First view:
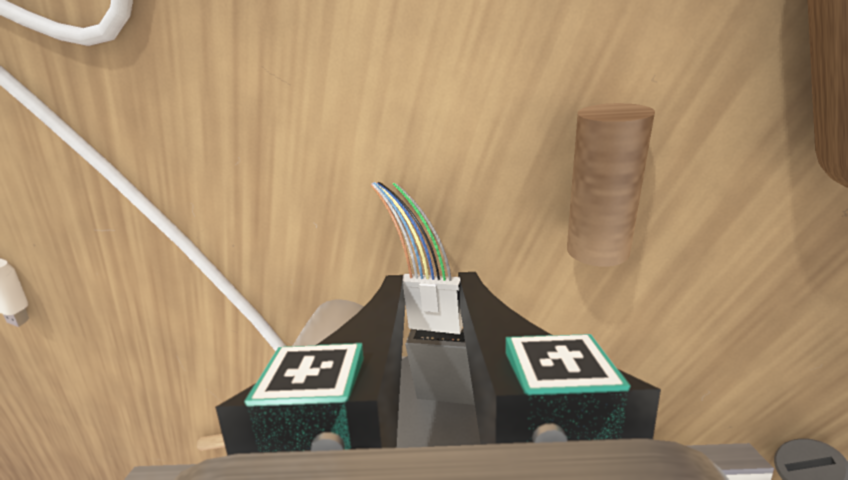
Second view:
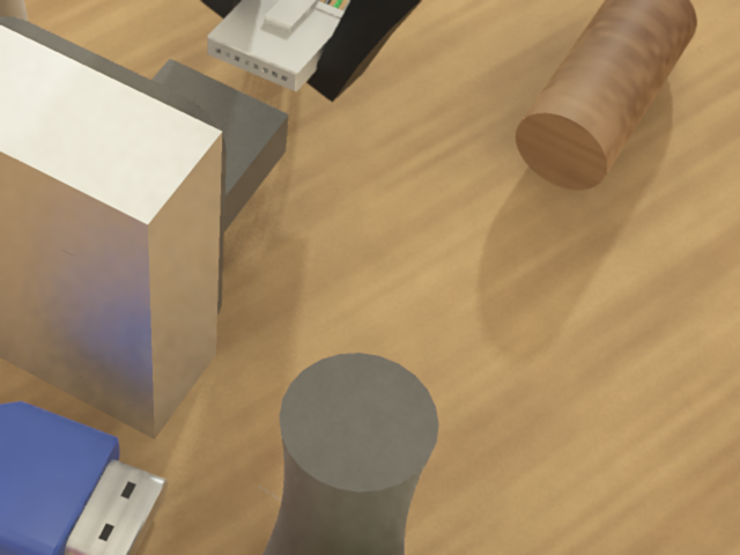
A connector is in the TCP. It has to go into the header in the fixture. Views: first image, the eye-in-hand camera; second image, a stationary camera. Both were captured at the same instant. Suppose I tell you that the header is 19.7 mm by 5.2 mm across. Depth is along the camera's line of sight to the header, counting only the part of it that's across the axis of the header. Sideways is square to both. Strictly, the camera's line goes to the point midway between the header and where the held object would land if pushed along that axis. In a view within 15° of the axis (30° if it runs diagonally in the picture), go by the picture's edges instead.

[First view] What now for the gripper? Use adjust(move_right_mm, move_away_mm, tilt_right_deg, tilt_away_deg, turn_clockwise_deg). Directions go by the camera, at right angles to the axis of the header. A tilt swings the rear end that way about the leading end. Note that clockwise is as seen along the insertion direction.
adjust(1.0, 3.5, -2, -6, -4)
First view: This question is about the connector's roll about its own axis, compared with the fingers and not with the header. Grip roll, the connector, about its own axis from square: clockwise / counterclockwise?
clockwise
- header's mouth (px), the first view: x=439, y=335
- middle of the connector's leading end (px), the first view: x=435, y=327
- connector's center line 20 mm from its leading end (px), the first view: x=430, y=280
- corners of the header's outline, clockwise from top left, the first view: x=416, y=329, x=466, y=332, x=464, y=342, x=413, y=339
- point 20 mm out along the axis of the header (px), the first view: x=433, y=294
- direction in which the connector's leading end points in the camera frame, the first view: [0.10, 0.91, 0.41]
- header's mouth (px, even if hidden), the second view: x=229, y=103
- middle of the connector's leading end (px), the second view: x=251, y=64
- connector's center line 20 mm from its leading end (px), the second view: x=304, y=7
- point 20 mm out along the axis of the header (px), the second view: x=283, y=36
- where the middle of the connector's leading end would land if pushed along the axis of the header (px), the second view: x=230, y=90
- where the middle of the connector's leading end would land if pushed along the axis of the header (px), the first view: x=438, y=342
